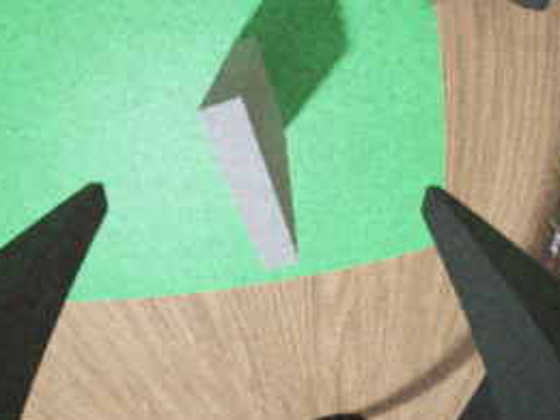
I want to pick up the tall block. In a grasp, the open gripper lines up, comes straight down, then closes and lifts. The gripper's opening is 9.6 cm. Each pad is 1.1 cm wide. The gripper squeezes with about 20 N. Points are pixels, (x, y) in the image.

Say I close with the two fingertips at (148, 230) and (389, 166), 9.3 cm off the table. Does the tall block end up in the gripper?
Yes
